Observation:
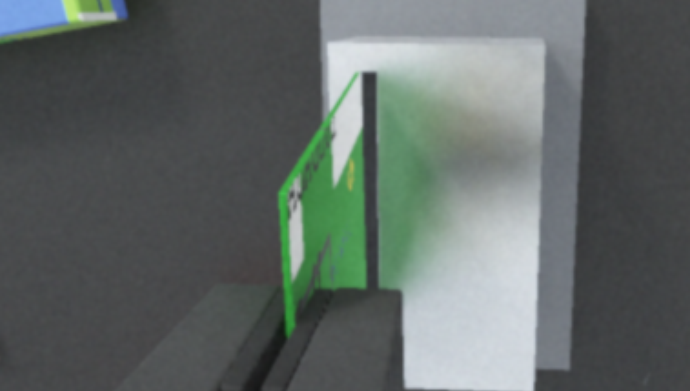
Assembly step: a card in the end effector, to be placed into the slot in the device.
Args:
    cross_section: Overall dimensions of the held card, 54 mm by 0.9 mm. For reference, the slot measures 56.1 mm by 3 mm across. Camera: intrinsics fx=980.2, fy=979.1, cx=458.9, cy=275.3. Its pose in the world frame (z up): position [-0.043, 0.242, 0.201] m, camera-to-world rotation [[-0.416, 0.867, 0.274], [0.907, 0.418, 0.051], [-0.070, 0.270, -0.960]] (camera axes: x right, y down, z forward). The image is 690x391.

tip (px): (361, 209)
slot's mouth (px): (370, 212)
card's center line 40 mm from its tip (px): (339, 279)
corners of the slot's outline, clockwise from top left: (361, 71), (376, 72), (379, 343), (365, 343)
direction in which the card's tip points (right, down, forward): [0.00, -0.35, 0.94]
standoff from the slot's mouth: 3.9 mm
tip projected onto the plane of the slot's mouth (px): (365, 205)
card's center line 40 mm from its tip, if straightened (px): (320, 260)

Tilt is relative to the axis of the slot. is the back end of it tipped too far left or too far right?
right

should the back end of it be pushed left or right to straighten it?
left

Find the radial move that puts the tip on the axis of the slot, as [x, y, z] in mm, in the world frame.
[1.0, 1.7, 0.0]

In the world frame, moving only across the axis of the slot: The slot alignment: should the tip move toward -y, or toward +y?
+y

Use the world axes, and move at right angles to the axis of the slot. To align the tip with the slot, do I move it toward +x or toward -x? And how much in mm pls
+x, 1.0 mm

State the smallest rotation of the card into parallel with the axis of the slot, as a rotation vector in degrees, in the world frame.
[6, -2, 0]

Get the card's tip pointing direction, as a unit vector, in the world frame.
[-0.04, -0.10, -0.99]

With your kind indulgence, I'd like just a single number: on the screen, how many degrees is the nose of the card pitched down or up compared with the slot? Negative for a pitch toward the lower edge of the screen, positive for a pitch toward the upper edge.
+5°

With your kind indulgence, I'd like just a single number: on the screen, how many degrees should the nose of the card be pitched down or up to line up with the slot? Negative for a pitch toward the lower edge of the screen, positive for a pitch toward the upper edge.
-5°

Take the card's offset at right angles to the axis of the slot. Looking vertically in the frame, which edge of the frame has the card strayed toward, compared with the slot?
The top edge

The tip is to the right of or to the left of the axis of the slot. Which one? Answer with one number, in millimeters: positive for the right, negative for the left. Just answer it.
-1.1

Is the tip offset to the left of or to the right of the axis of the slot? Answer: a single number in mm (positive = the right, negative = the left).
-1.1
